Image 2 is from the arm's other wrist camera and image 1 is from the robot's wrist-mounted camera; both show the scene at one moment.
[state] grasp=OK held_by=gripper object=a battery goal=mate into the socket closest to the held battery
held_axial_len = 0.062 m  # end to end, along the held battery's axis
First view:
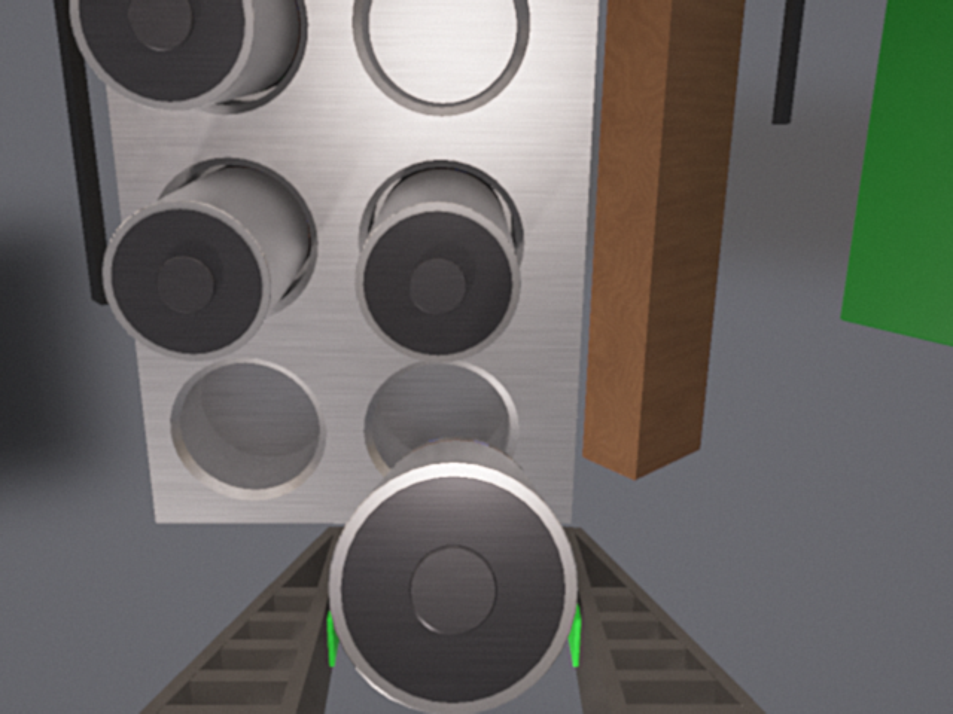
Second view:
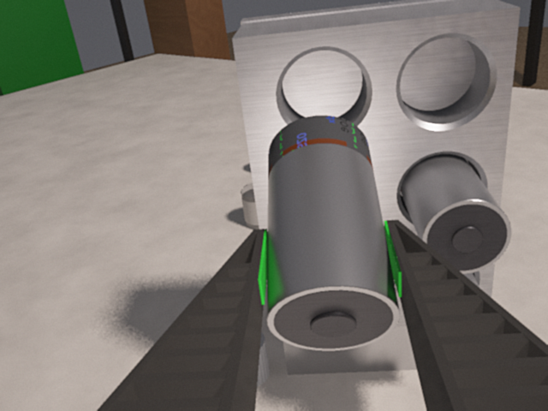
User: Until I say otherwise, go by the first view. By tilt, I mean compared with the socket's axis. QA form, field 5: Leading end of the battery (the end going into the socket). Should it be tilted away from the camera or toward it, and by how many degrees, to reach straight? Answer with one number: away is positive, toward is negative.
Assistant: -21°

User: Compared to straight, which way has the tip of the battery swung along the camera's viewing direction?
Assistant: Away from the camera

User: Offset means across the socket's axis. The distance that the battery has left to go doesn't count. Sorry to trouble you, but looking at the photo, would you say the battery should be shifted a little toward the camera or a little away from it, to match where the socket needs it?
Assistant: away

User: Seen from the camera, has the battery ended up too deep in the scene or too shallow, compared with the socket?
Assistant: Too shallow

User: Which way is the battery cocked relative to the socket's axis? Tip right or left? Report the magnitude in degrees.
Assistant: right, 1 degree
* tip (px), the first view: (456, 518)
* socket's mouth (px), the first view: (441, 431)
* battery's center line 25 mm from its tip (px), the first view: (455, 540)
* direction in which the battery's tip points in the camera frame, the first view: [-0.01, 0.05, 1.00]
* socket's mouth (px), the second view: (323, 95)
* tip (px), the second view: (318, 153)
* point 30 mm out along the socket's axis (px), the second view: (326, 118)
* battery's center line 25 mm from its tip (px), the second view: (323, 211)
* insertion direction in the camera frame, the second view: [0.06, -0.45, 0.89]
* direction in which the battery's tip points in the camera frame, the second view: [0.00, -0.74, 0.67]
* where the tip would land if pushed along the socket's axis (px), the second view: (314, 106)
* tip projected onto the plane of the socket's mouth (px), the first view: (457, 415)
